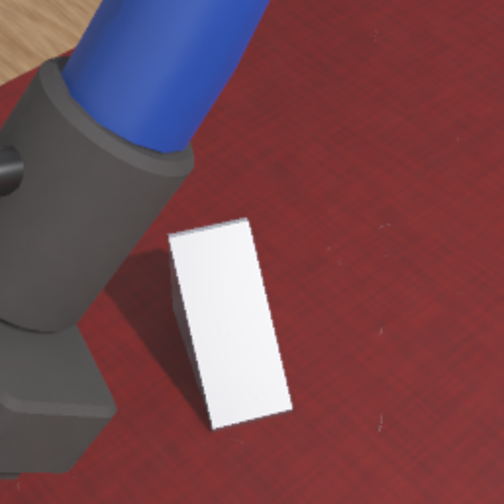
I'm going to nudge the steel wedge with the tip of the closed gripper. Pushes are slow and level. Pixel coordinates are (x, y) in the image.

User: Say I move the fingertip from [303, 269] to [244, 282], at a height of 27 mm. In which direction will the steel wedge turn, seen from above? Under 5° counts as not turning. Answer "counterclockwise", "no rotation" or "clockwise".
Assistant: counterclockwise
